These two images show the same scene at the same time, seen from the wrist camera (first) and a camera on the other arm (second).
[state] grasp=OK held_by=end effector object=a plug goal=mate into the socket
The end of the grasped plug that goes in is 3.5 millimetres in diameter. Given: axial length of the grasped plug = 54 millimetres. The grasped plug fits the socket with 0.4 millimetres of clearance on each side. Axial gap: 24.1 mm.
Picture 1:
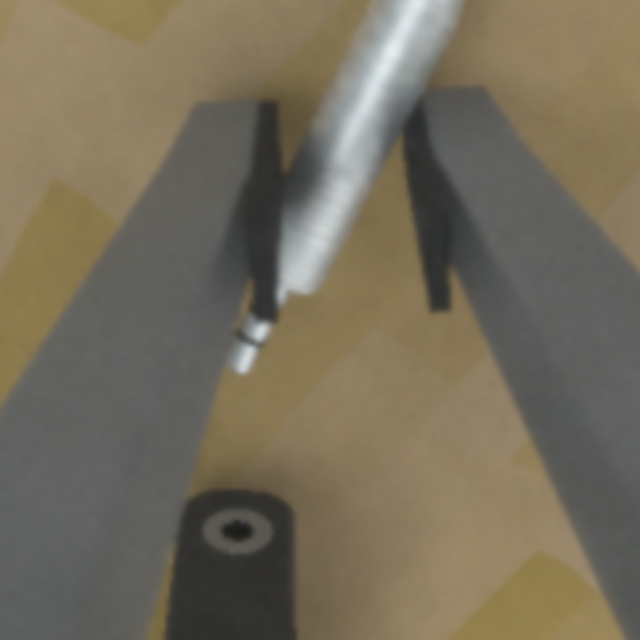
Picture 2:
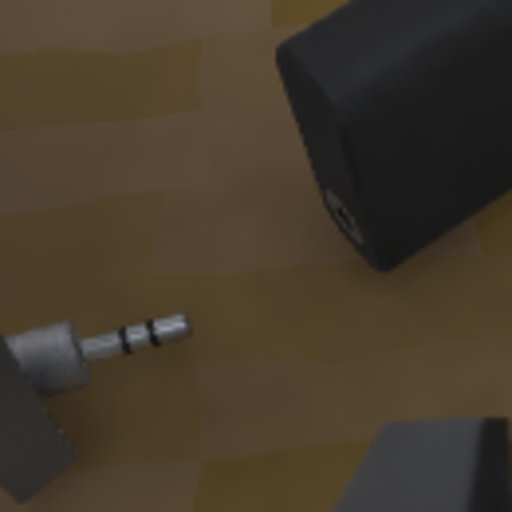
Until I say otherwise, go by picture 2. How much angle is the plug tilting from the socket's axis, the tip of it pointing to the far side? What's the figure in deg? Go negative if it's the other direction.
-11
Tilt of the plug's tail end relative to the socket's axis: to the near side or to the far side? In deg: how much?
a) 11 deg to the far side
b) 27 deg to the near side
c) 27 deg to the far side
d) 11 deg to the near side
a
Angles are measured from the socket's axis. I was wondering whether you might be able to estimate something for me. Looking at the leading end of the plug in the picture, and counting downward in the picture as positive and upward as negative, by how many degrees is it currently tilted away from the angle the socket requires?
+19°
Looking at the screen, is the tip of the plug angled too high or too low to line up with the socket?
Too low
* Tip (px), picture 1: (235, 365)
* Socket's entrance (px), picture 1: (237, 531)
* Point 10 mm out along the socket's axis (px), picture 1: (237, 467)
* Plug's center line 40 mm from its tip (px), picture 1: (388, 62)
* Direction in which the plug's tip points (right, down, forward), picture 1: [-0.44, 0.86, 0.24]
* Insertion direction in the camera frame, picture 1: [-0.08, 0.95, 0.30]
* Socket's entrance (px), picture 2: (344, 217)
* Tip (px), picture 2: (190, 323)
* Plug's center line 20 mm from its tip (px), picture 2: (32, 365)
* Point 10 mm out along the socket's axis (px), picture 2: (281, 259)
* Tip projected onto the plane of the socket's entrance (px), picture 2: (346, 221)
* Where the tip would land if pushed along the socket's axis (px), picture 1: (235, 528)
